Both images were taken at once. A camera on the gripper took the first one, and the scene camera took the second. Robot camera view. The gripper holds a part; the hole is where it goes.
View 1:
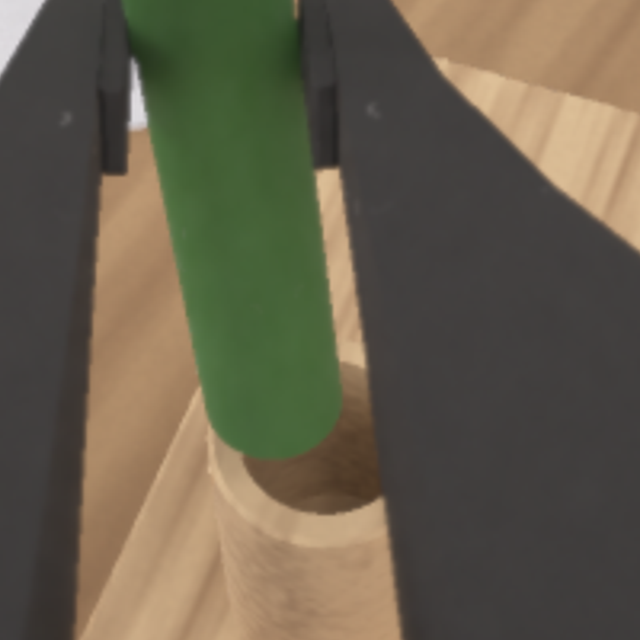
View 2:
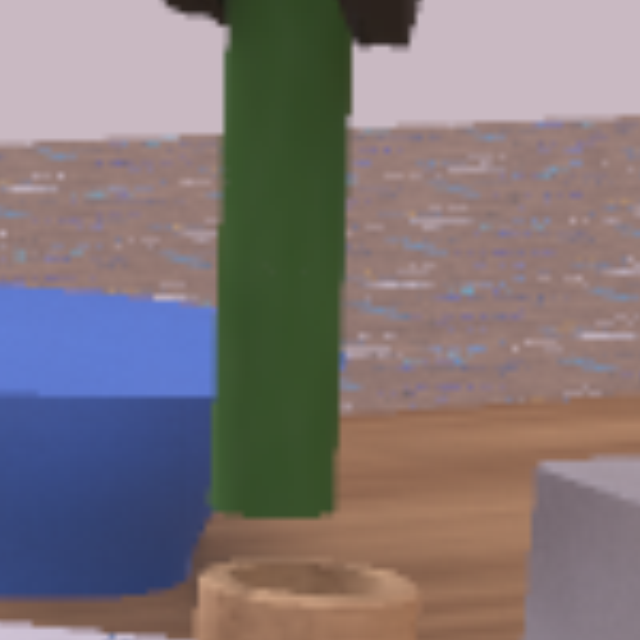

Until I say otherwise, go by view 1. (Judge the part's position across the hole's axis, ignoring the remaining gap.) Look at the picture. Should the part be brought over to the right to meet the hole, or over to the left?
right
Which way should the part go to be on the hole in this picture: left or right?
right
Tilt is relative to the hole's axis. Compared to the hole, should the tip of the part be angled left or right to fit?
Left.
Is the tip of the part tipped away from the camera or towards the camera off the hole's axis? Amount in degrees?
0°
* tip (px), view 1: [273, 397]
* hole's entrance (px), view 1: [325, 435]
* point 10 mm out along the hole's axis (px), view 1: [318, 348]
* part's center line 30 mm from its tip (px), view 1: [224, 97]
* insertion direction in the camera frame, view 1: [0.10, 0.67, 0.73]
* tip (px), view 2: [272, 507]
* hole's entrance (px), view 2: [309, 579]
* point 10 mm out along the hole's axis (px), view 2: [319, 430]
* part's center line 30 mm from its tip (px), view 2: [288, 58]
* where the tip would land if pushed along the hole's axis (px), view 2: [267, 573]
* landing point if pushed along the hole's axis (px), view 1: [277, 434]
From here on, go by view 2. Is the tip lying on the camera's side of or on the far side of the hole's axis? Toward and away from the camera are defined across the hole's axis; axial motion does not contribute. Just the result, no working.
far side
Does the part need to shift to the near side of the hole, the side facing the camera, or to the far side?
near
